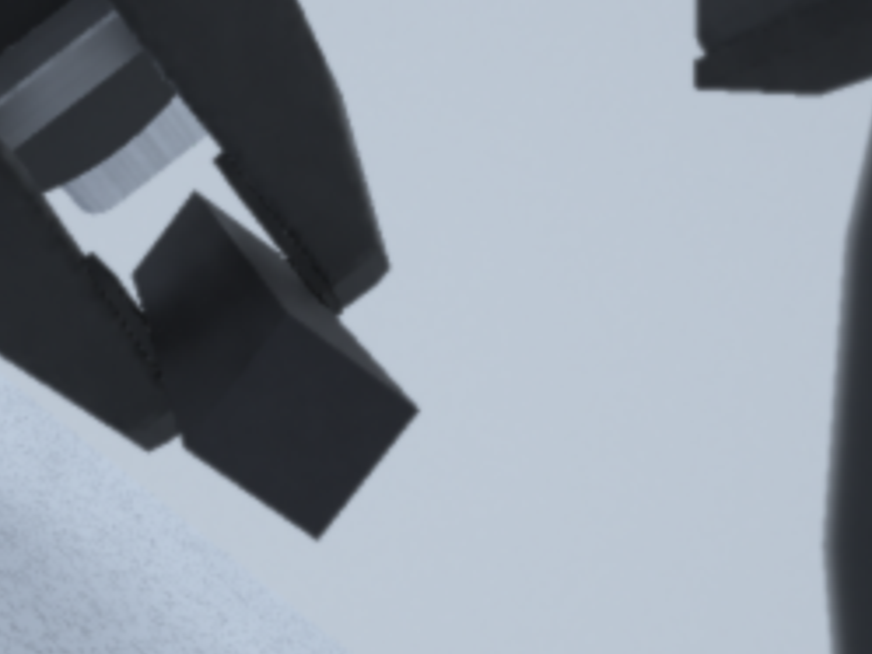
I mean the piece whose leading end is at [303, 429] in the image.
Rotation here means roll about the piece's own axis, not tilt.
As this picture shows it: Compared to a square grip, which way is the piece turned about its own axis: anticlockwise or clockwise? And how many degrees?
15.9° anticlockwise
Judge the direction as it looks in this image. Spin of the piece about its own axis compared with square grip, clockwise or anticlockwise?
Anticlockwise
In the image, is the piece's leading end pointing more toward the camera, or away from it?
Toward
